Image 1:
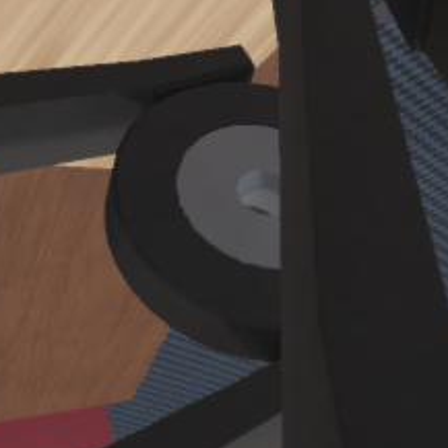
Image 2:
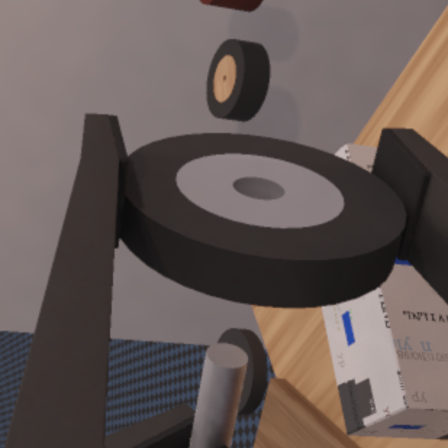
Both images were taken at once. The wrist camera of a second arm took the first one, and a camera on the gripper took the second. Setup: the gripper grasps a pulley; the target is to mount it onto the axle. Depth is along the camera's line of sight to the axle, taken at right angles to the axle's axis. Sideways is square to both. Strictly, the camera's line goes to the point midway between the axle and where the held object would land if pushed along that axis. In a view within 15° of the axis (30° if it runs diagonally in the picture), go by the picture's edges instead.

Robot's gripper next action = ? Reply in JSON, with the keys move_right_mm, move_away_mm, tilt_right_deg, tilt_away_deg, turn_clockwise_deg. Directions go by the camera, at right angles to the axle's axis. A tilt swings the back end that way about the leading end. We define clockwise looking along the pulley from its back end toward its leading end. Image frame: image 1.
{"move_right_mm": 0.0, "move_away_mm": 0.0, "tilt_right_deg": 0, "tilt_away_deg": 0, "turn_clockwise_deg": 0}
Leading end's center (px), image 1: (265, 192)
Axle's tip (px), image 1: (305, 78)
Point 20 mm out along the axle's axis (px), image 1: (274, 168)
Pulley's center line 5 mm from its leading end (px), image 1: (258, 212)
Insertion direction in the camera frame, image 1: [0.12, -0.73, -0.67]
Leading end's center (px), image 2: (250, 234)
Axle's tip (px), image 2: (227, 355)
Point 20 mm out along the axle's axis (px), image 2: (244, 264)
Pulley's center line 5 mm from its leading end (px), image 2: (254, 209)
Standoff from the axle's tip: 26.0 mm
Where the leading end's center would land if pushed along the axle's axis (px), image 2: (227, 355)
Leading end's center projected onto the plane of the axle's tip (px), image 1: (305, 78)
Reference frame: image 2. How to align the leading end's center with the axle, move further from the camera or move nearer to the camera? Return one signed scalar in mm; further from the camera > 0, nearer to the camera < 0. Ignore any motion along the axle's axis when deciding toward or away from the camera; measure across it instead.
0.0
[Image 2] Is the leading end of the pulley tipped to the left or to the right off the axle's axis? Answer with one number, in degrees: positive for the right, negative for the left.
0
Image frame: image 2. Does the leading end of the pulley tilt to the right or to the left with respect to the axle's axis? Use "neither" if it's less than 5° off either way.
neither
